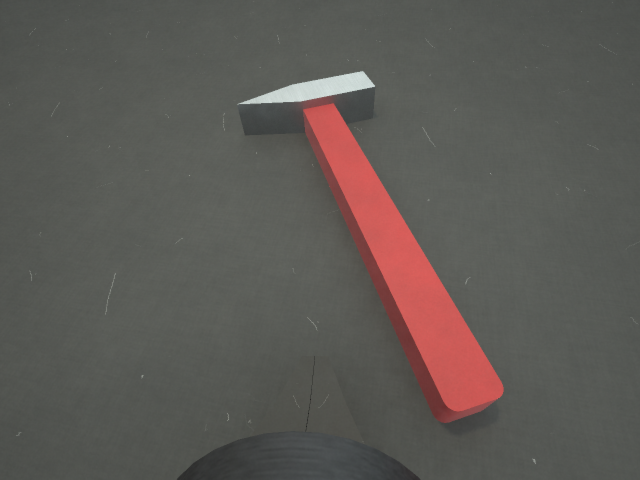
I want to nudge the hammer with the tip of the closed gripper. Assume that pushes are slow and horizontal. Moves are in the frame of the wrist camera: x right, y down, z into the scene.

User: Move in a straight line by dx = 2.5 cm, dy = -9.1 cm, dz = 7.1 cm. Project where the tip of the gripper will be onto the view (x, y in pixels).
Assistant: (356, 185)

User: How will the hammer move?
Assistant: It slides, and turns counterclockwise by about 15° (seen from above).
